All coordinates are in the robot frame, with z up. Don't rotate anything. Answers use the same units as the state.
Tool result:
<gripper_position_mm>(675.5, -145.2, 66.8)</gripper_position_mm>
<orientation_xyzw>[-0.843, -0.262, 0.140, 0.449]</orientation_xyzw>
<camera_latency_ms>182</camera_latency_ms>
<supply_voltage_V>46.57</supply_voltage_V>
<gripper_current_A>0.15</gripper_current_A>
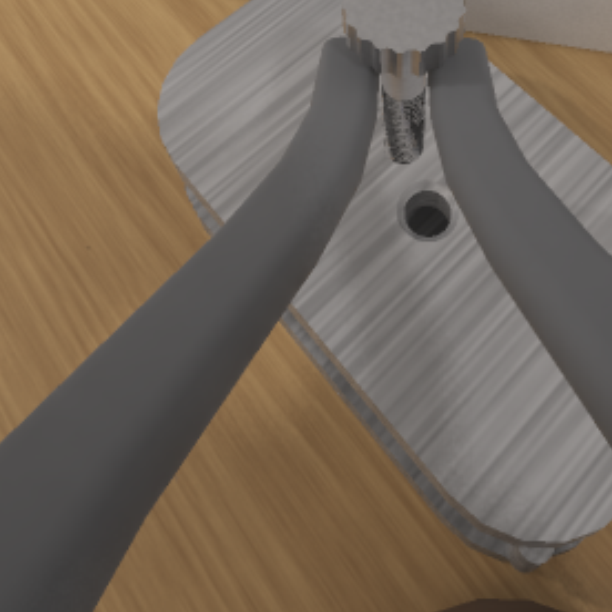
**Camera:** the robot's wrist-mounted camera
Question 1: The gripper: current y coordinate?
-145.2 mm
